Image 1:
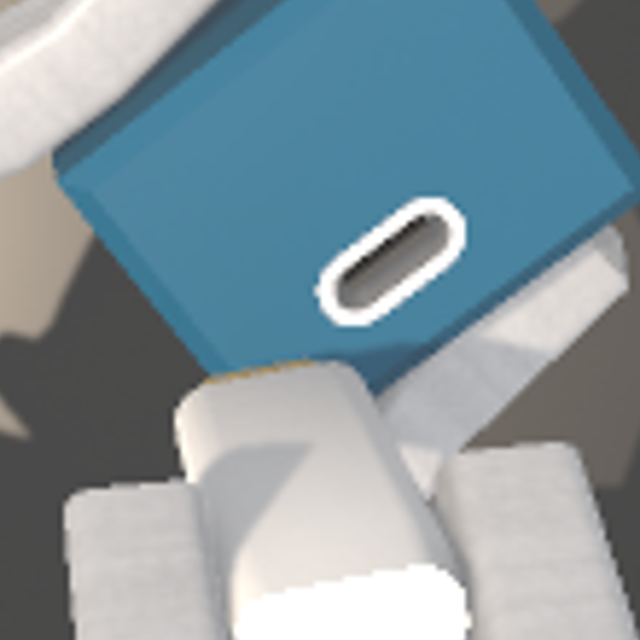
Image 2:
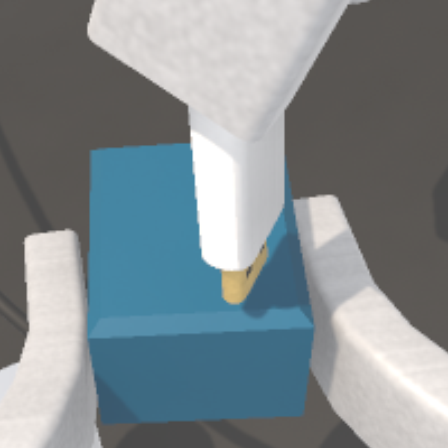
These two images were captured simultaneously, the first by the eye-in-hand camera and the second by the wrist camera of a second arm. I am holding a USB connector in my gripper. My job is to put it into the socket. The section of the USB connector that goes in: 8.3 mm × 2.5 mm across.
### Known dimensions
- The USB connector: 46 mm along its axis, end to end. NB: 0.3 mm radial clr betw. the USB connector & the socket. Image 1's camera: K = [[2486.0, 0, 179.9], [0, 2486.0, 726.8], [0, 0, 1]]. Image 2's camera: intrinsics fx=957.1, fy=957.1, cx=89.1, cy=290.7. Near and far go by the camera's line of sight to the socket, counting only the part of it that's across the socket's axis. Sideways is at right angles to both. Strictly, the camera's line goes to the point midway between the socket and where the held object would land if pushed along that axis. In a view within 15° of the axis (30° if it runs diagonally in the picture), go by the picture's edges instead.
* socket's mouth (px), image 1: (391, 262)
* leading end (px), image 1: (261, 385)
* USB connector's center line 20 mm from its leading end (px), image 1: (293, 473)
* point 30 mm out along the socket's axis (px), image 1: (472, 406)
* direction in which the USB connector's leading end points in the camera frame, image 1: [-0.06, -0.38, 0.92]
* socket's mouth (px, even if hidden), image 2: (235, 227)
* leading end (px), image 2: (245, 277)
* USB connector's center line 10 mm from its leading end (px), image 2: (242, 209)
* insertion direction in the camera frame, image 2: [0.10, 0.64, 0.76]
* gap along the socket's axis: 4.1 mm
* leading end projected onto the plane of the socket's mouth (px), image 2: (244, 300)
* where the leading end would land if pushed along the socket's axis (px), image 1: (254, 366)
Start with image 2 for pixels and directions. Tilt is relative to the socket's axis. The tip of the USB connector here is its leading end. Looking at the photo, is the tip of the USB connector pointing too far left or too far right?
It's pointing too far right.
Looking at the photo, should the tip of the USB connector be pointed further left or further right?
It should be pointed further left.
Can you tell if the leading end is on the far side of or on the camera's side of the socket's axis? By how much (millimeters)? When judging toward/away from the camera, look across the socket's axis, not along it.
11.2 mm to the camera's side
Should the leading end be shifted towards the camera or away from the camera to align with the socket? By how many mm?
11.2 mm away
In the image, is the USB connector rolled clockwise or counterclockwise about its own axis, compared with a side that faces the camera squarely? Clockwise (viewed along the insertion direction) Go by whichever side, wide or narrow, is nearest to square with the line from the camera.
clockwise
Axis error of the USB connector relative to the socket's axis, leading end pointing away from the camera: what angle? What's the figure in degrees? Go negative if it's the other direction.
-1
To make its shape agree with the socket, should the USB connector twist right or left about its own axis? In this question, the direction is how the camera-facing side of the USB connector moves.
right
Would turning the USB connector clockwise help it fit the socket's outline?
No.
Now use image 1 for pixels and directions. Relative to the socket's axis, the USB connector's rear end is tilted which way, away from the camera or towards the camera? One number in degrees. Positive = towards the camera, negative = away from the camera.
3
